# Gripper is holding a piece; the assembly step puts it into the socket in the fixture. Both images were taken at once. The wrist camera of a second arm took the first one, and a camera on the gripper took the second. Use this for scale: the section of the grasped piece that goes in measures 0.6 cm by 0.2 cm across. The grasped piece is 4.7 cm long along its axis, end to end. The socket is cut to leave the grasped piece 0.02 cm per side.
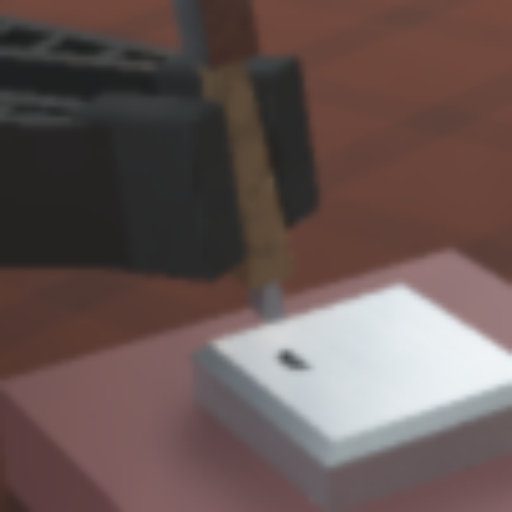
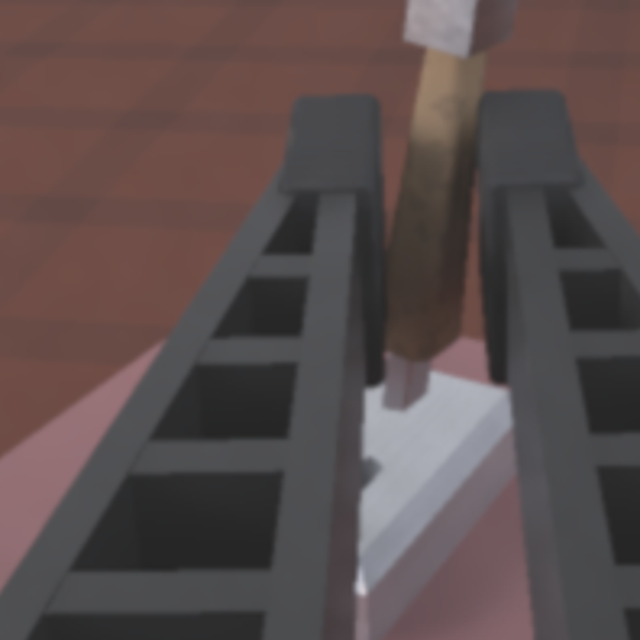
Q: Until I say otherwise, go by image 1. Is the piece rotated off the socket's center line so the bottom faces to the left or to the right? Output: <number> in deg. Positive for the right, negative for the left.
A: +5

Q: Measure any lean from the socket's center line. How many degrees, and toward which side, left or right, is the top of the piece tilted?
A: 5 degrees, left

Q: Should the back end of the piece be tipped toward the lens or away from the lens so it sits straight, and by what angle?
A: Away from the lens, 8°

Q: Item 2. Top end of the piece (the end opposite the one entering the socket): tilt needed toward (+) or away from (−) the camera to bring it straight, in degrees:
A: -8°

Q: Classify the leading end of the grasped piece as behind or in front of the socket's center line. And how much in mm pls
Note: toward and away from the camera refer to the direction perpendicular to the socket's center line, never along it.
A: in front, 3.6 mm

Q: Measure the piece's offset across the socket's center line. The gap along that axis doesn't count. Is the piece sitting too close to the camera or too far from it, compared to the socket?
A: Too close

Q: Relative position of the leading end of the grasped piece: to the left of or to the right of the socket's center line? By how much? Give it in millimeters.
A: left, 2.5 mm

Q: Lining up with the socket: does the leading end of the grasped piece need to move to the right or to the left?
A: right

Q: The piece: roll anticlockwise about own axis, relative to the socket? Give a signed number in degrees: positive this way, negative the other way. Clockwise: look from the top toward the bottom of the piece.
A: -2
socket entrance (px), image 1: (291, 361)
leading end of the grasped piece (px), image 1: (266, 313)
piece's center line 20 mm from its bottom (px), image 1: (239, 160)
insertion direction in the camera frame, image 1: [0.05, 0.96, 0.29]
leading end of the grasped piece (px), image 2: (406, 398)
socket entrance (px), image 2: (361, 477)
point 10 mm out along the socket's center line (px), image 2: (356, 378)
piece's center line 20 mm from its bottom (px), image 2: (436, 191)
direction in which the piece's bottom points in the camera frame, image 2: [-0.11, 0.95, 0.30]
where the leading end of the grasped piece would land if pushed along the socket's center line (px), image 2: (410, 476)
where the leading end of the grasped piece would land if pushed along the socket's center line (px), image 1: (270, 377)
